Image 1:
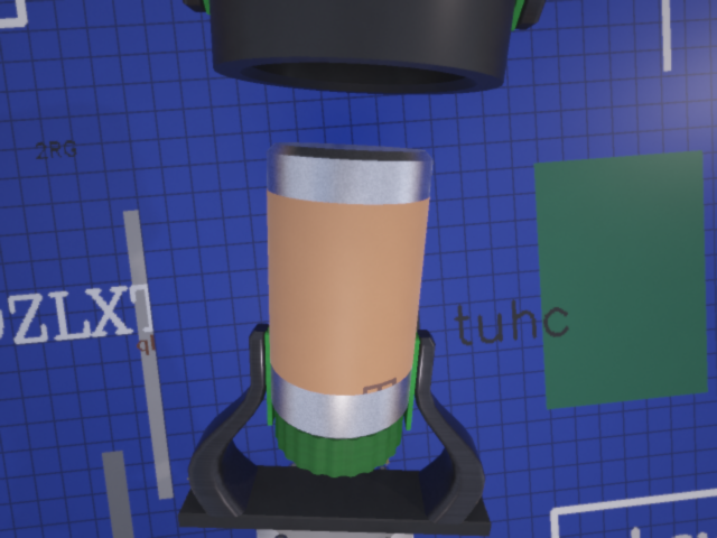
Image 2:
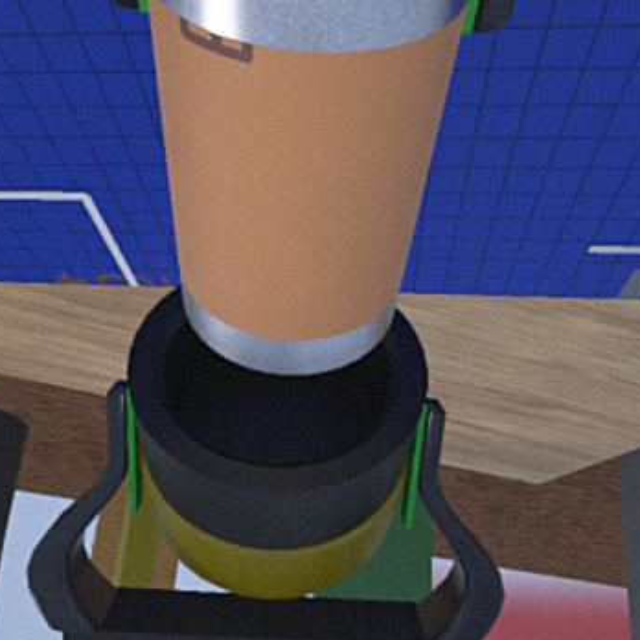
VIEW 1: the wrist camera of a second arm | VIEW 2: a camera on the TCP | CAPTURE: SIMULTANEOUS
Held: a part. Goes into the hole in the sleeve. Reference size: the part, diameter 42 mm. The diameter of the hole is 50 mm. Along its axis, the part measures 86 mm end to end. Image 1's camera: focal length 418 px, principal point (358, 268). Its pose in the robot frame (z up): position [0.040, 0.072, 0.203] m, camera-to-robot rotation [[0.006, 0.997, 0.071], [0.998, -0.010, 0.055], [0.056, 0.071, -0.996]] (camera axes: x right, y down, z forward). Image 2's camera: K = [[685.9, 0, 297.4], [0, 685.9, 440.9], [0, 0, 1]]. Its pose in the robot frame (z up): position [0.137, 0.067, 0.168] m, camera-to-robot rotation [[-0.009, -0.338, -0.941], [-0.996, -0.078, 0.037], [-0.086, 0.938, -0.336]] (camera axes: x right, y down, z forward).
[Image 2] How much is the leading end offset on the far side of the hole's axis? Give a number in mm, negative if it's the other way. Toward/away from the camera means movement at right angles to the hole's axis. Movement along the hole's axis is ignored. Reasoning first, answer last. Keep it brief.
Image 2: leading end at (289, 299), hole at (279, 361)
Image 1: leading end at (350, 146), hole at (359, 81)
Let g be the gap along the axis, d the offset away from image 2's camera, and s the offset to the right in image 2
s ≈ 1.5 mm
In image 2 it looks 12.4 mm out along the axis: 0.65 g + 0.76 d - 0.01 s = 12.4
In image 1 it looks 15.2 mm out along the axis: 0.99 g + 0.1 d = 15.2
Solving: g = 15.0 mm, d = 3.5 mm
Final answer: 3.5
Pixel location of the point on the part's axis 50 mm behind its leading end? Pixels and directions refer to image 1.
(343, 325)
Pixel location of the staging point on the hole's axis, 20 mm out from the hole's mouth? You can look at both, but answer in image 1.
(355, 168)
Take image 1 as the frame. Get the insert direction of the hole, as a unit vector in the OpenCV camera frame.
[0.05, -0.95, -0.31]
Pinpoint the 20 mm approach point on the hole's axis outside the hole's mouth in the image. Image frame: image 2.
(282, 293)
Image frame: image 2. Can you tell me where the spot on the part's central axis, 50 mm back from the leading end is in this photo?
(304, 42)
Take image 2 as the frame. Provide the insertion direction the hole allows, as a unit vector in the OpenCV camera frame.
[-0.05, 0.55, 0.83]
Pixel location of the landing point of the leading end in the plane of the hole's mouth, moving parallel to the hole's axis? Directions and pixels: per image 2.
(286, 349)
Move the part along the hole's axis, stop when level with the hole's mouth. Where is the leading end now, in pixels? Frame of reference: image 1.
(353, 82)
